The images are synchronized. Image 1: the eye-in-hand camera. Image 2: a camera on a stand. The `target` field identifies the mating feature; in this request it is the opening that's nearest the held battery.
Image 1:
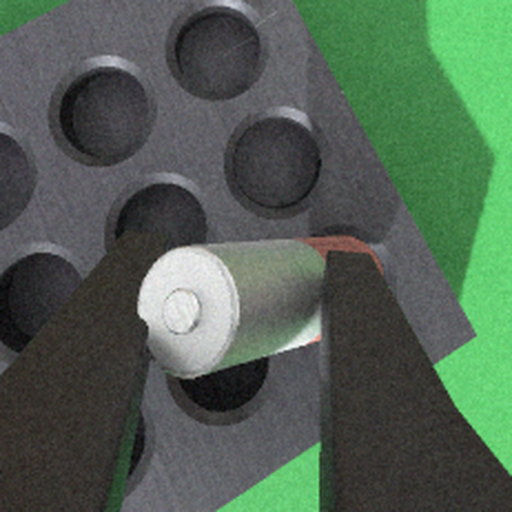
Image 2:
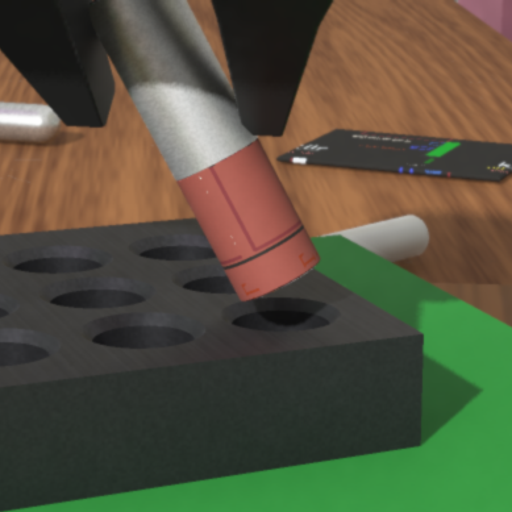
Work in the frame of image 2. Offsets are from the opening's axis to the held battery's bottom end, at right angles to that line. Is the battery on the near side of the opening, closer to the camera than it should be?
No
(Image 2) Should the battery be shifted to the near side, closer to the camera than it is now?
Yes
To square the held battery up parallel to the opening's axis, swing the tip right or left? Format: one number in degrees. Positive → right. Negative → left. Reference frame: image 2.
-28
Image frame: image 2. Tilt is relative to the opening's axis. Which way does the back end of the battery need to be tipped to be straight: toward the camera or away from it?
The back end needs to be tipped toward the camera.
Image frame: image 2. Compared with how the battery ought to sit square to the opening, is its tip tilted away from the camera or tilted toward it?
Toward it
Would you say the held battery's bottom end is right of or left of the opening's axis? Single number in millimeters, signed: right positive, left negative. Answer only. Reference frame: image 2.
0.1
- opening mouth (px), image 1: (341, 285)
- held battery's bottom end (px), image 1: (344, 282)
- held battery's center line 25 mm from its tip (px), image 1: (277, 294)
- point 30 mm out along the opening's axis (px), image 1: (362, 310)
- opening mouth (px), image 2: (280, 313)
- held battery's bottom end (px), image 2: (281, 280)
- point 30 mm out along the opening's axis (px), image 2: (279, 123)
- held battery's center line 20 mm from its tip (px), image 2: (220, 166)
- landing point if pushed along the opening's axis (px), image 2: (281, 312)
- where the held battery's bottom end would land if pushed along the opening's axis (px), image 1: (341, 278)
